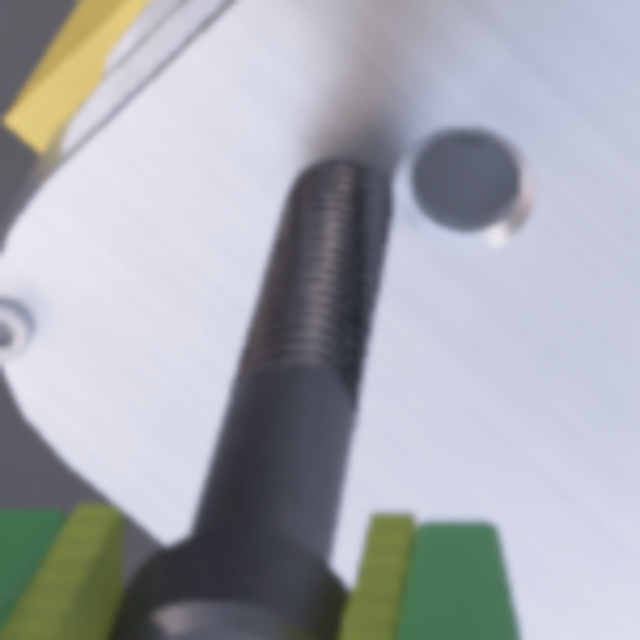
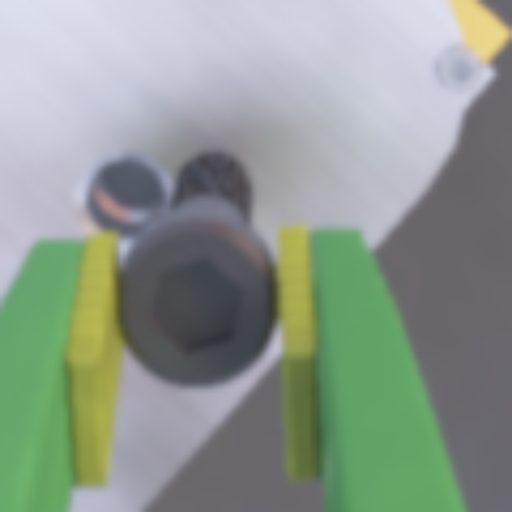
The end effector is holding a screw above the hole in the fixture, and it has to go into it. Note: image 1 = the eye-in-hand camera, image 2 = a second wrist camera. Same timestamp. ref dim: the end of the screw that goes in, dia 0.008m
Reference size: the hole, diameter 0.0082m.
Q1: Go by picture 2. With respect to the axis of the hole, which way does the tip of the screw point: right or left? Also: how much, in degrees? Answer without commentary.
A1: 0.0 degrees
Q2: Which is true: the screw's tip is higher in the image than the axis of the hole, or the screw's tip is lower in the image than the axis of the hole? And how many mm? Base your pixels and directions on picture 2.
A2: higher, 1.3 mm
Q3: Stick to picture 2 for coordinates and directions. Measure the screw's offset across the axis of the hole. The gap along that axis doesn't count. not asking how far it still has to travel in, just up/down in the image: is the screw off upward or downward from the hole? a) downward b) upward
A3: b
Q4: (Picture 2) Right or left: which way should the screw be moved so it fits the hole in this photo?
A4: left
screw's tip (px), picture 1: (339, 203)
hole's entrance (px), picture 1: (465, 189)
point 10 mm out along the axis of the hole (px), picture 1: (457, 263)
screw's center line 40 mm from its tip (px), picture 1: (249, 596)
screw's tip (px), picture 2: (213, 190)
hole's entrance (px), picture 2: (125, 201)
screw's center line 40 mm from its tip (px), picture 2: (200, 280)
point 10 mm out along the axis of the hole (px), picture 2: (117, 220)
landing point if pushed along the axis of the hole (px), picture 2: (213, 188)
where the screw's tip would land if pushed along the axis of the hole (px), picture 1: (341, 198)
